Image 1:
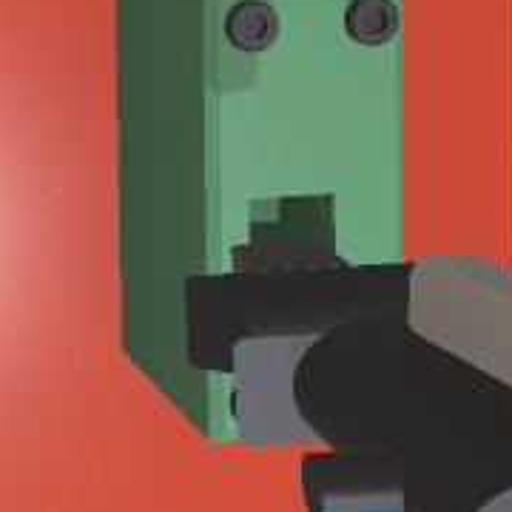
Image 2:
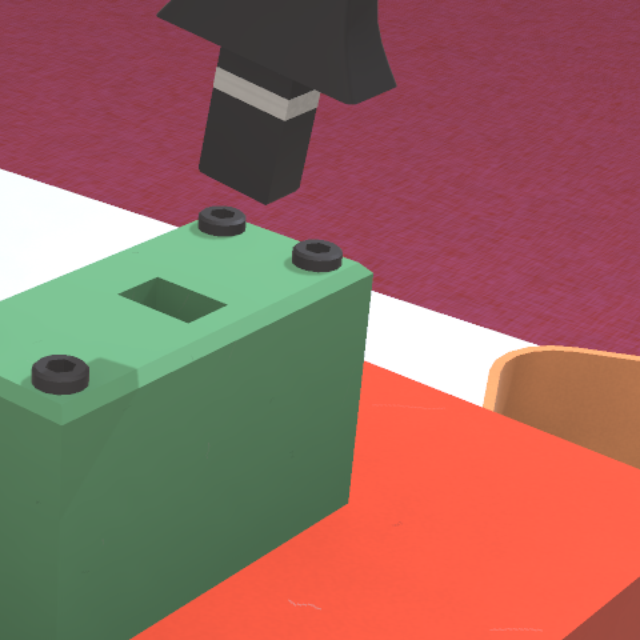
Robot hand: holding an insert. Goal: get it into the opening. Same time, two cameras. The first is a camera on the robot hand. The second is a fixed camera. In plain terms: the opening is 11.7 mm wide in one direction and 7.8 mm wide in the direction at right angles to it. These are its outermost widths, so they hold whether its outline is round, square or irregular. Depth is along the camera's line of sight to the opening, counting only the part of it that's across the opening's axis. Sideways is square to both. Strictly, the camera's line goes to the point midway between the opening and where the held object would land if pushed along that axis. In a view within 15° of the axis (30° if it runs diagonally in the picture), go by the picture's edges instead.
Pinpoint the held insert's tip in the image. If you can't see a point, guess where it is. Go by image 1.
(275, 269)
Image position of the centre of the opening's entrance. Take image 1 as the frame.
(292, 226)
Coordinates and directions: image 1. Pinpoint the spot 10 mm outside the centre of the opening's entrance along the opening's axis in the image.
(328, 246)
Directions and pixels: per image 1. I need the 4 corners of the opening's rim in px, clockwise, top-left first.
(248, 199), (334, 193), (335, 252), (249, 258)
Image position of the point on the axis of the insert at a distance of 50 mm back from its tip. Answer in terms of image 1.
(455, 445)
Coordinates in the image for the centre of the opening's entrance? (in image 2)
(172, 299)
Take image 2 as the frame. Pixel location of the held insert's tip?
(248, 181)
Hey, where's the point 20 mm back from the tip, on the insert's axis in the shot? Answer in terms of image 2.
(279, 23)
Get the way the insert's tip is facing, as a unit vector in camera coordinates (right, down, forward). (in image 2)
[-0.14, 0.83, 0.55]
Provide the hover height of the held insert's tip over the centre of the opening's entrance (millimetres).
19.1 mm
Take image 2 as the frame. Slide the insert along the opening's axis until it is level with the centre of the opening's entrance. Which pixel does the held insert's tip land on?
(237, 328)
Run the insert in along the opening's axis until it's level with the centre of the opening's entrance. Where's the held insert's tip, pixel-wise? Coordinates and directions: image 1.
(211, 227)
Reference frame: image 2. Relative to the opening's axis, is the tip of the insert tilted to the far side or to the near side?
Far side
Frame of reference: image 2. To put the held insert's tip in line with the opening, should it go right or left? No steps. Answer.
Left
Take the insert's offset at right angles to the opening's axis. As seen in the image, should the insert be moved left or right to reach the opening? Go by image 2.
Left
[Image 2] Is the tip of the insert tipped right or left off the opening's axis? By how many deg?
Left, 6°
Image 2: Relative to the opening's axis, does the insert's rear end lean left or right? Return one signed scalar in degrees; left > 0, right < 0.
-6
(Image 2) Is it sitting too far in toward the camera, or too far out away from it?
Too far in toward the camera
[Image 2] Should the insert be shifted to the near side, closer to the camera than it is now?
No
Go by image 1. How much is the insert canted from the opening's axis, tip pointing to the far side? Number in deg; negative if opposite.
7
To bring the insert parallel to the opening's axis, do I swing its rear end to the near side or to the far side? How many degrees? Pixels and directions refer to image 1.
Far side, 7°
